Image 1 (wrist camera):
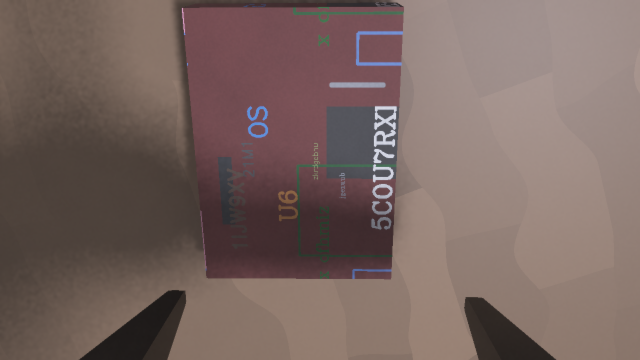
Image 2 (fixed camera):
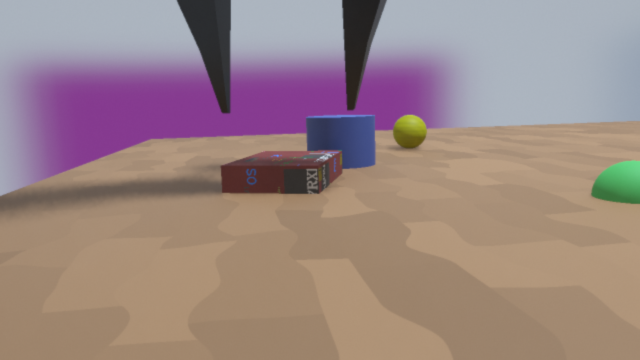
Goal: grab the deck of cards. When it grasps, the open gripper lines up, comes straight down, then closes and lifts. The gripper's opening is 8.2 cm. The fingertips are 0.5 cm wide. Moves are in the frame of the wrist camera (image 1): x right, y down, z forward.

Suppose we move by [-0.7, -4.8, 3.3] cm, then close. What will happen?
It's held firmly, and lifts cleanly.

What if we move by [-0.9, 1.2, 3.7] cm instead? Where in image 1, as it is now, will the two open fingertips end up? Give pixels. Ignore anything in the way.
[186, 307] and [413, 312]

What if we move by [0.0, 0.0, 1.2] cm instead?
[194, 288] and [454, 294]
